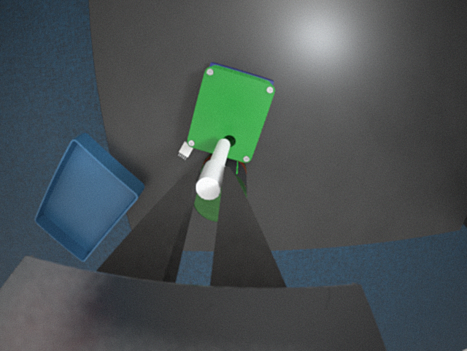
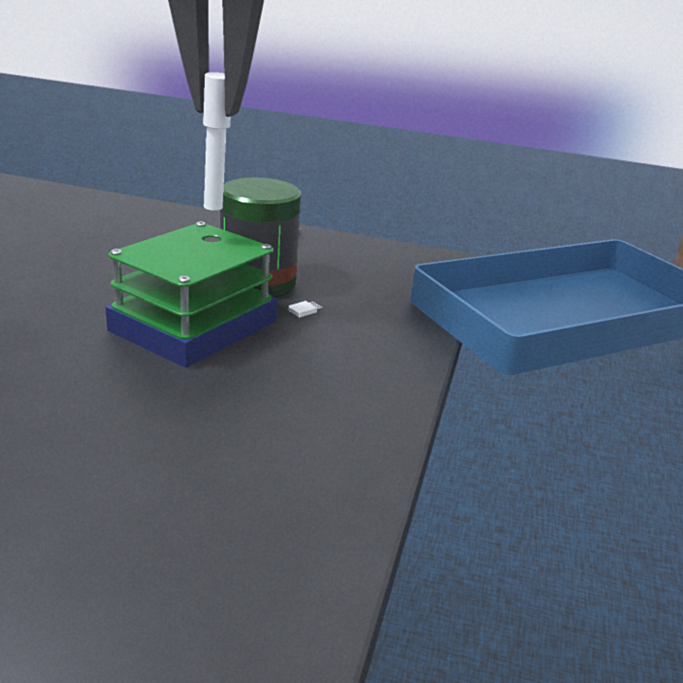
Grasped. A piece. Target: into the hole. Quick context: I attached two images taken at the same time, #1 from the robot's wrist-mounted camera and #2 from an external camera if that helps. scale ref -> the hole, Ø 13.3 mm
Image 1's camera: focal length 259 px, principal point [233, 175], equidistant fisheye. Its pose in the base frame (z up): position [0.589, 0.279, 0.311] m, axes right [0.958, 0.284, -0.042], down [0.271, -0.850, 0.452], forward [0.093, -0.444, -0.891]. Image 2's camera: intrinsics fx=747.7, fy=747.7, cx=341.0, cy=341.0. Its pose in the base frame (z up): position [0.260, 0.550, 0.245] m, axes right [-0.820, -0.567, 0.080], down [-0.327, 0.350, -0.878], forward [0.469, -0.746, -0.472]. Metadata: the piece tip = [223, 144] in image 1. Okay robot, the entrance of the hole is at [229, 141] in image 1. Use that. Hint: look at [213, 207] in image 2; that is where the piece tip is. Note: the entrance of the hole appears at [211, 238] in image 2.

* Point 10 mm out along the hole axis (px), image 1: [228, 144]
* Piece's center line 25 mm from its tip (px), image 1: [220, 154]
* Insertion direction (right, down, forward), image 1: [0.04, -0.45, 0.89]
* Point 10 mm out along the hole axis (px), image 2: [211, 224]
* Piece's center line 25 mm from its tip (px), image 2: [214, 170]
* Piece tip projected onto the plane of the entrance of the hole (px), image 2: [213, 241]
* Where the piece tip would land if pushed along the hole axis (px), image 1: [225, 136]

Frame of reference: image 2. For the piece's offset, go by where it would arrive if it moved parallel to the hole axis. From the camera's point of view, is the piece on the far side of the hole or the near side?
The near side

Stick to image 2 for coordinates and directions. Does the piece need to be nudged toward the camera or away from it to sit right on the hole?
Away from it

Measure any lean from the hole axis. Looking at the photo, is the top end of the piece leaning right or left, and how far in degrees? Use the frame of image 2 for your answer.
Right, 2°

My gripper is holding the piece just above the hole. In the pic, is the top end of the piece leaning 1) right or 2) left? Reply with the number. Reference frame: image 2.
1
